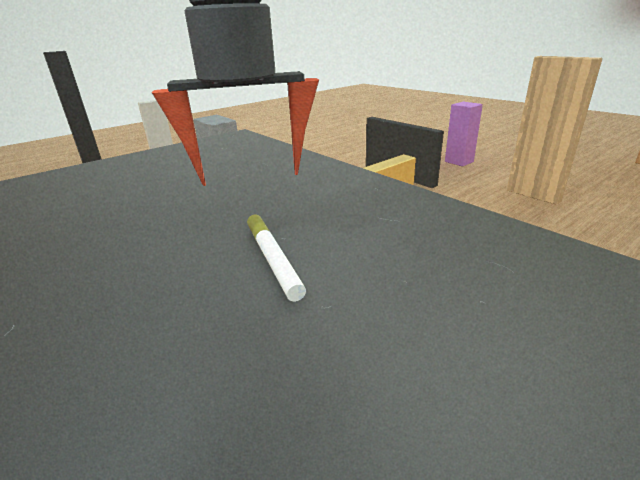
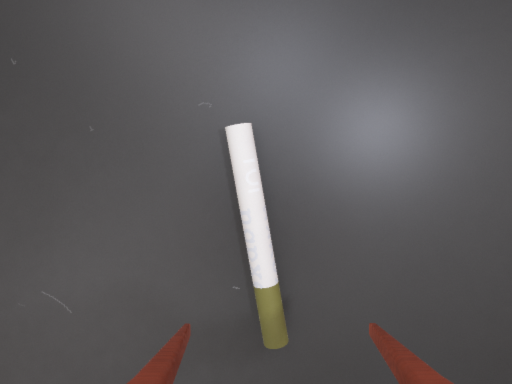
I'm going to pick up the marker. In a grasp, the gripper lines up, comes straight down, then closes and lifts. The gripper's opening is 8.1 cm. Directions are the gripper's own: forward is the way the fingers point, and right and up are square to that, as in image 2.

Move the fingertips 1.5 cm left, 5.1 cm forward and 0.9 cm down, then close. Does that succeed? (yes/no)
no

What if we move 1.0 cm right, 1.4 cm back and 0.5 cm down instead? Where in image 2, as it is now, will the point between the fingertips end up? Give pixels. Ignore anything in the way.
(307, 356)

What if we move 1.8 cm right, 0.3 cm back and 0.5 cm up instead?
(320, 321)

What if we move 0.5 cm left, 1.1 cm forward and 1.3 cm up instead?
(267, 292)

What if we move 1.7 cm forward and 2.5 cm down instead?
(277, 359)

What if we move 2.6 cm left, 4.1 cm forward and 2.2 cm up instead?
(228, 255)
